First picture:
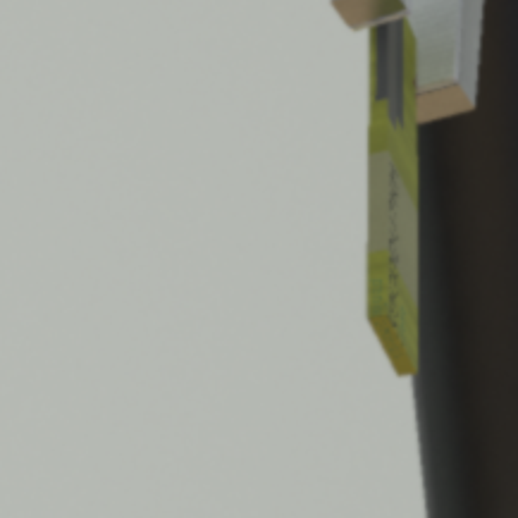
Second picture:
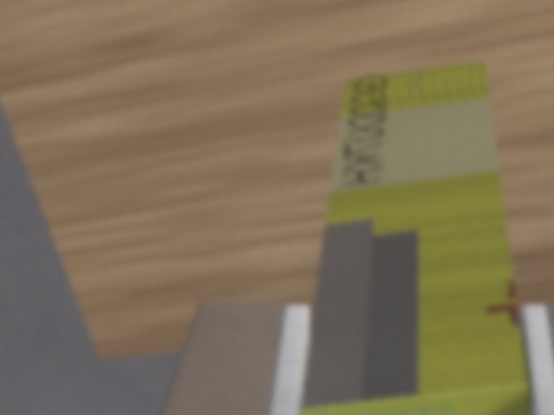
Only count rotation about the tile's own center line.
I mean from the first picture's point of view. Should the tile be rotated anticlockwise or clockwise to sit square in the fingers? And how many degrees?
8.0° anticlockwise
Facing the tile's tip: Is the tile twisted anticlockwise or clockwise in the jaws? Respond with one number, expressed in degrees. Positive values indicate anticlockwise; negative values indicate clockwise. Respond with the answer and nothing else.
-8.0
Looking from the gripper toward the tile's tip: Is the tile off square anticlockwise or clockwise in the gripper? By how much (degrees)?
8.0° anticlockwise
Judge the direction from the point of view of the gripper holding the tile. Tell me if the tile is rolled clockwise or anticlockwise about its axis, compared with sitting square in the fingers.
anticlockwise
